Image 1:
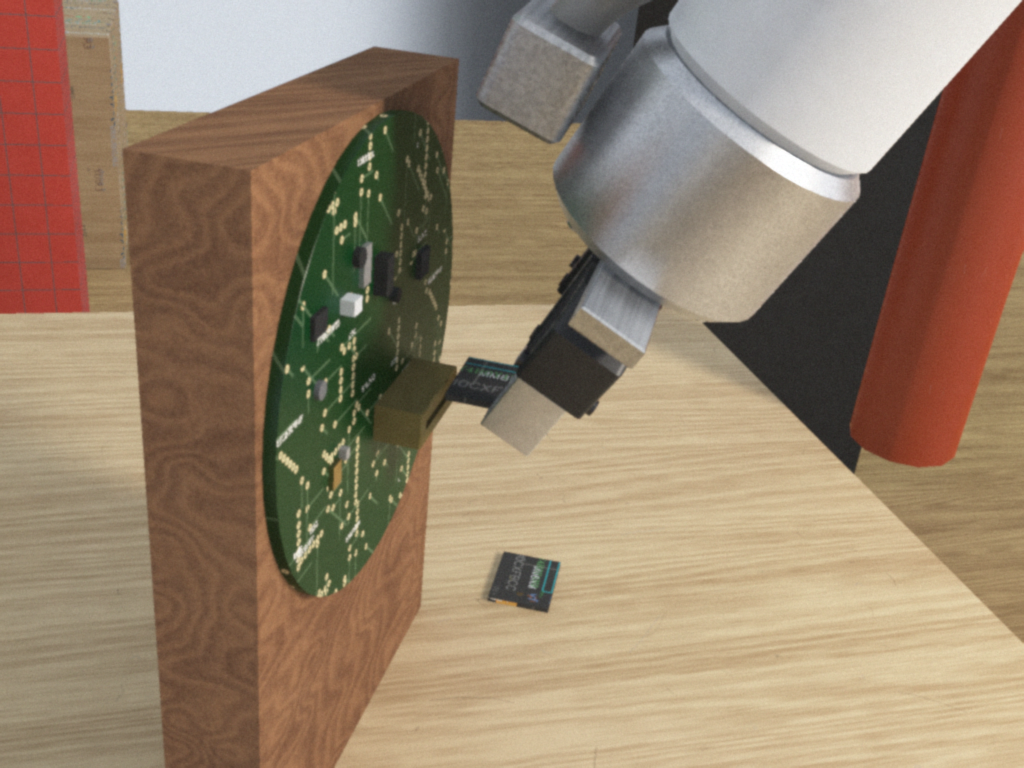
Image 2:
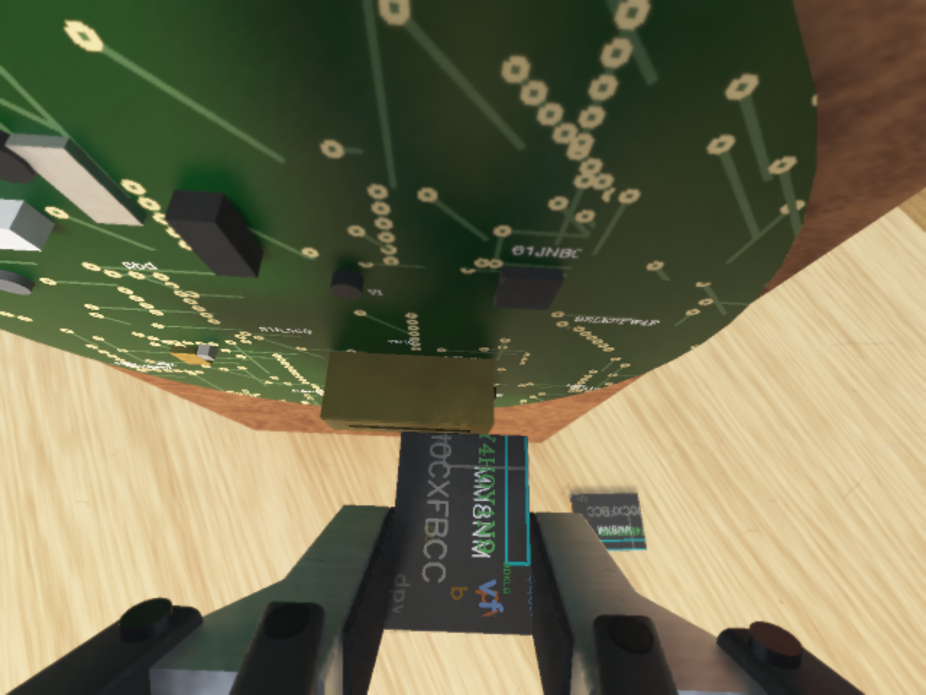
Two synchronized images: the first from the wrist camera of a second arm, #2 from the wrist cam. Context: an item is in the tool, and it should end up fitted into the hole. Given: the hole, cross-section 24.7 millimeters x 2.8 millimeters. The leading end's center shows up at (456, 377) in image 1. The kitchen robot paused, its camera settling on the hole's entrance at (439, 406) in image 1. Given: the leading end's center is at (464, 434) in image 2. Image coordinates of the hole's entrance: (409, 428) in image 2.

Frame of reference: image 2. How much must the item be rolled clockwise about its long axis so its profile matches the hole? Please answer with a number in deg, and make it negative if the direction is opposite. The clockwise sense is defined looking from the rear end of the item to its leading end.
3
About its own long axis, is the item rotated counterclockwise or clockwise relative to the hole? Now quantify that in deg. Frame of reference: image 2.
Counterclockwise, 3 degrees
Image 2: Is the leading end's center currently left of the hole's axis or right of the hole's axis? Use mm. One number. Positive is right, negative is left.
10.9
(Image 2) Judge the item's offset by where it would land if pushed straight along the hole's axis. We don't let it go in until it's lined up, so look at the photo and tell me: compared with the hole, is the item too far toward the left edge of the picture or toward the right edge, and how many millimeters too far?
Toward the right edge, 10.9 mm
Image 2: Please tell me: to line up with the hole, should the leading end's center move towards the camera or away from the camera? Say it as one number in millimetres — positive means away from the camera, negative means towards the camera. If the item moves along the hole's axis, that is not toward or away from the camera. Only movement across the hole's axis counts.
4.9
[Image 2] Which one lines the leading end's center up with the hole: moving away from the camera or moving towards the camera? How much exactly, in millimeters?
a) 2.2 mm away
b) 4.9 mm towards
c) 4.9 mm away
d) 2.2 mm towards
c
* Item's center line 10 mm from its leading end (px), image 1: (489, 383)
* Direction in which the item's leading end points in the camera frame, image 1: [-0.97, -0.19, 0.17]
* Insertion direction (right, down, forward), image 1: [-0.97, -0.19, 0.17]
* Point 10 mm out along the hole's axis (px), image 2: (405, 480)
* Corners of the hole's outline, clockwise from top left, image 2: (346, 424), (470, 430), (469, 432), (349, 427)
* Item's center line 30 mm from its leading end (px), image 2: (458, 617)
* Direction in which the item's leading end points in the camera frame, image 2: [0.03, -0.93, 0.37]
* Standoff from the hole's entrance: 1.4 mm
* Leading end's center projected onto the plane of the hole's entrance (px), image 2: (464, 426)
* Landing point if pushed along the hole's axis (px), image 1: (452, 376)
